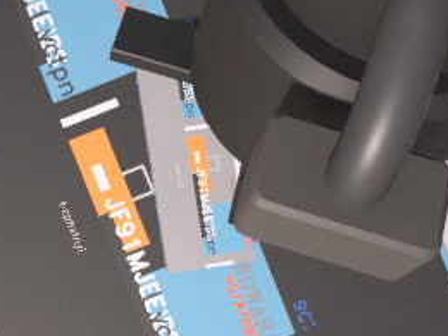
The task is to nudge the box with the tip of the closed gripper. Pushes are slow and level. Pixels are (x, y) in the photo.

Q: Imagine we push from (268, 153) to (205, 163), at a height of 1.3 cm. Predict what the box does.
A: It slides along with almost no turn.
